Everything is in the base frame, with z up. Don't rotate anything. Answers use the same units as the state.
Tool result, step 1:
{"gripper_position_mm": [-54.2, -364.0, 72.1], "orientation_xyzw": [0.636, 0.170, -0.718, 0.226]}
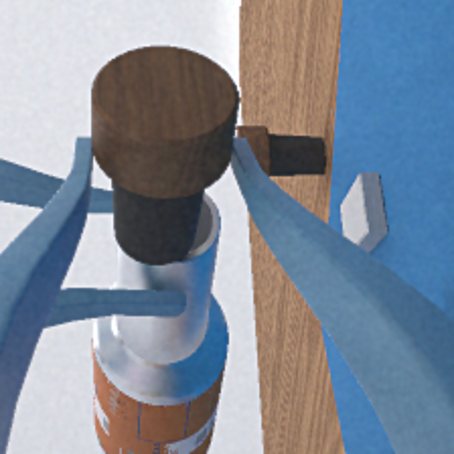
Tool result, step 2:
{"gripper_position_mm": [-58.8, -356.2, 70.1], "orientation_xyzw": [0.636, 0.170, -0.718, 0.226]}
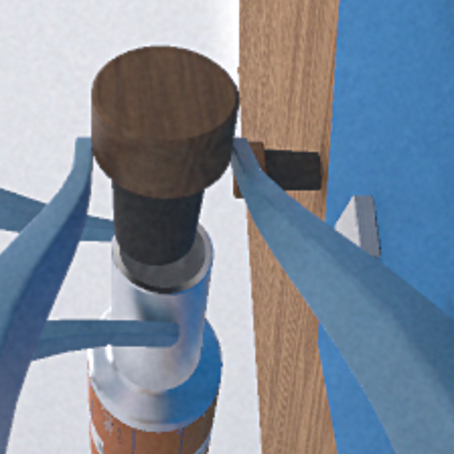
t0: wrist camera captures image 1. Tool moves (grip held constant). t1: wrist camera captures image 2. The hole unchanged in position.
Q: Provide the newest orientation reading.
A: [0.636, 0.170, -0.718, 0.226]
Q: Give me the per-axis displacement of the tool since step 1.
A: [-4.6, 7.8, -2.0]
